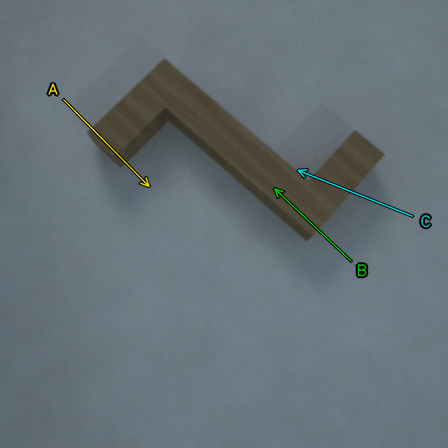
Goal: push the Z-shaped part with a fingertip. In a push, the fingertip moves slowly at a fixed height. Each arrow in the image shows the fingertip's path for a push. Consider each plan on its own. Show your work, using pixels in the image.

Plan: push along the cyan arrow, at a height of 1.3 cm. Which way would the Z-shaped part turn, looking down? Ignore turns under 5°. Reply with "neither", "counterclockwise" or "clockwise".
Center of mass: (235, 149)
Path: (412, 216) to (298, 170)
Looking along the push, its line passes 0.1 cm right of the center of mass.
That leaves almost no lever to turn it.
Answer: neither

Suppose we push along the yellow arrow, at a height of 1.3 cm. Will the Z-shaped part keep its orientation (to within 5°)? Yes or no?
Center of mass: (235, 149)
Path: (63, 99) to (148, 186)
Looking along the push, its line passes 4.9 cm right of the center of mass.
Pushing on the right turns it counterclockwise.
Answer: No
